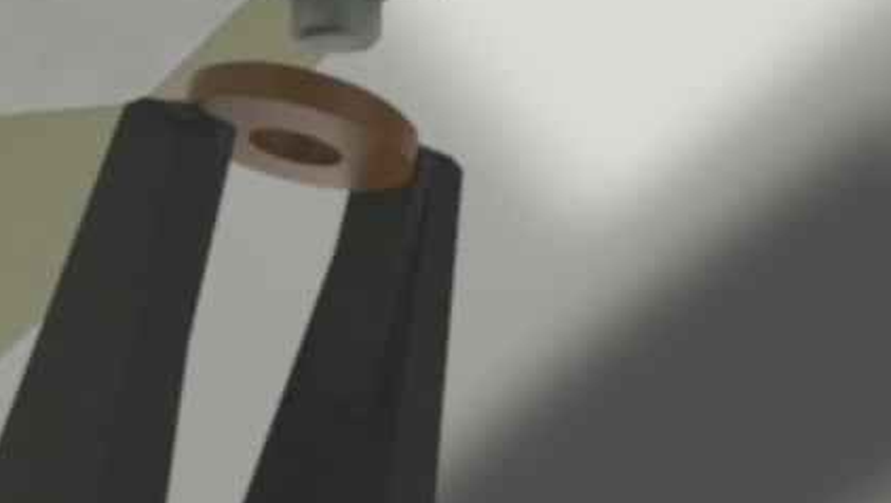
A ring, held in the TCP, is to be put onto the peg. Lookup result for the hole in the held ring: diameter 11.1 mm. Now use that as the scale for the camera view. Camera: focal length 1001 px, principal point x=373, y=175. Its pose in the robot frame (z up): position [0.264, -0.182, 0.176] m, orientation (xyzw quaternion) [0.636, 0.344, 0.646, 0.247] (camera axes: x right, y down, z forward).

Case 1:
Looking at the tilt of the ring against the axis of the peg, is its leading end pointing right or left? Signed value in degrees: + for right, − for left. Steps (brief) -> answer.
Leading end at x=304, y=114
10 mm back along its center line: x=283, y=195
If it were straight, that would be at x=303, y=200
The difference has a component of 20.1 px left
At about 8.88 px/mm, that's 20.1 / 8.88 = 2.3 mm
Its rear end leans asin(2.3 / 10) = 13° that way, so its leading end points right
Answer: 13
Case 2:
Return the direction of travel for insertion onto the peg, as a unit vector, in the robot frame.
[0.01, 0.65, -0.76]
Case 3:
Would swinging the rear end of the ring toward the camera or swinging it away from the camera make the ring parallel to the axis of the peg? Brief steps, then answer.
If it were straight, the ring would be seen about 79° from end-on
It's seen about 70° from end-on
Its rear end leans 79 - 70 = 9° toward the camera, so its leading end points away from the camera
Answer: away
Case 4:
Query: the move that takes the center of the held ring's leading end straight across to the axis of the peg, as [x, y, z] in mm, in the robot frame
[0.2, 2.8, 2.4]
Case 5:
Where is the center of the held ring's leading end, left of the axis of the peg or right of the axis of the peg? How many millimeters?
left, 3.7 mm
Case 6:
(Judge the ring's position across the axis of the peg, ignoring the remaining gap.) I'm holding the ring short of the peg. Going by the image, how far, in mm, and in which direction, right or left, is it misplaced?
3.7 mm, left
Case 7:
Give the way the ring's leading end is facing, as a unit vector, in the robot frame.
[0.18, 0.80, -0.58]
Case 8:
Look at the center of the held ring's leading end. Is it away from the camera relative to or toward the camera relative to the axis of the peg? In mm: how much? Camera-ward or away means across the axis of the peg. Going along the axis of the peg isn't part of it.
toward, 0.2 mm
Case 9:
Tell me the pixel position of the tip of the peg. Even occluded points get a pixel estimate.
x=336, y=44
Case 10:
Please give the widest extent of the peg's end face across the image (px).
75 px
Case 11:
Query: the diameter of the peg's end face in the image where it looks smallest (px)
19 px
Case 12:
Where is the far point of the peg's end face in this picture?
x=335, y=54
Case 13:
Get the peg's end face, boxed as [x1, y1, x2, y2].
[298, 34, 373, 54]
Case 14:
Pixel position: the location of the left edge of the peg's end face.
x=298, y=44
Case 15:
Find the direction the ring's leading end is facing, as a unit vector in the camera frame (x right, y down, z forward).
[0.21, -0.93, 0.31]
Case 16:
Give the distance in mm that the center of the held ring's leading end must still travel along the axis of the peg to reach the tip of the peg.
8.3 mm
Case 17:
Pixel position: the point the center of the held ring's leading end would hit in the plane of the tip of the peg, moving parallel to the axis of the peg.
x=304, y=44
